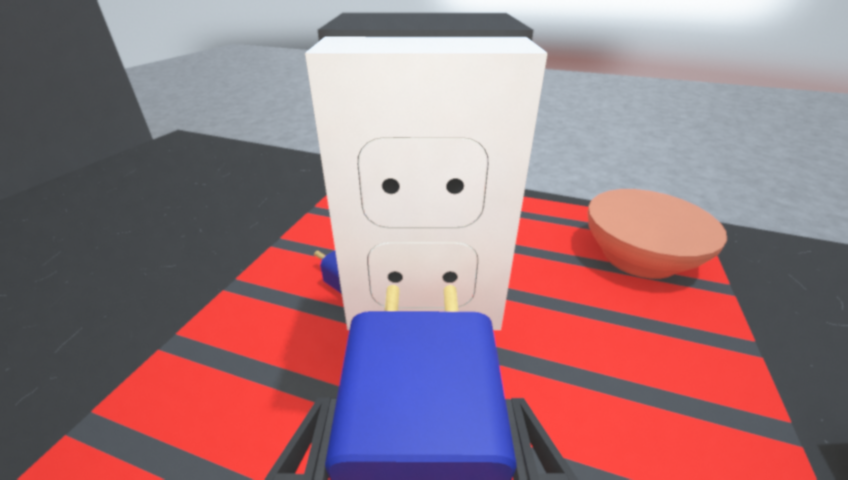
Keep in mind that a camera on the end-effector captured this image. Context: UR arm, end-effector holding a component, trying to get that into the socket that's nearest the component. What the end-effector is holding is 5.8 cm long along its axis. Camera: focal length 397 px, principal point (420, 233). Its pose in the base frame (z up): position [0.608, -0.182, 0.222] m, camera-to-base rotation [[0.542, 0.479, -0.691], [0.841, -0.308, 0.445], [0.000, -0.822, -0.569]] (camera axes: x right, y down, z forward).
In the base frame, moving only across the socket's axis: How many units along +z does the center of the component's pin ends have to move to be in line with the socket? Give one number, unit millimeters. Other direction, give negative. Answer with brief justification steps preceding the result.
Move right ≈ 0.4 mm, along [0.54, 0.84, 0.00]
Move to the far side ≈ 0.0 mm, along [0.00, 0.00, -1.00]
z: 0.4 × 0.0 + 0.0 × -1.0 = 0.0 mm
So: 0.0
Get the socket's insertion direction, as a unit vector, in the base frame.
[-0.84, 0.54, 0.00]
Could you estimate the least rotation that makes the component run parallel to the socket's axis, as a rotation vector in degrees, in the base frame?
[-2, -3, 0]
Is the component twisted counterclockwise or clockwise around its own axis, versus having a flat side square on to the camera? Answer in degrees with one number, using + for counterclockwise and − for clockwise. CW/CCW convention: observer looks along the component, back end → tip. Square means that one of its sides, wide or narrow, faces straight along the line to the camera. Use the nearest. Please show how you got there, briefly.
Across its tip, its midline runs from (386, 288) to (456, 288)
Square to the camera, that would run from (386, 288) to (456, 288)
So it's rolled about 0°
So: 0
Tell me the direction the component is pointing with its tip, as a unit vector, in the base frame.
[-0.84, 0.54, 0.06]
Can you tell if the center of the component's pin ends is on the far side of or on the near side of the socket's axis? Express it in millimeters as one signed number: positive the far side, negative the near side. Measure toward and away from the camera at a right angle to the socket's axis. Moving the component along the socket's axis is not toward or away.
0.0
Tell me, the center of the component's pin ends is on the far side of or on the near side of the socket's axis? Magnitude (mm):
0.0 mm
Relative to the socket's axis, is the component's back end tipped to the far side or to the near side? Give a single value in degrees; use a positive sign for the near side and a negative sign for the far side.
-3
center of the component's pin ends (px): (421, 288)
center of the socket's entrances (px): (422, 277)
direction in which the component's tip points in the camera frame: [0.00, -0.62, 0.79]
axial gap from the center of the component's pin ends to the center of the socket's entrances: 5.8 mm
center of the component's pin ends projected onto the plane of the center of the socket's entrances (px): (421, 277)
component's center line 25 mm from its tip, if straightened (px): (421, 349)
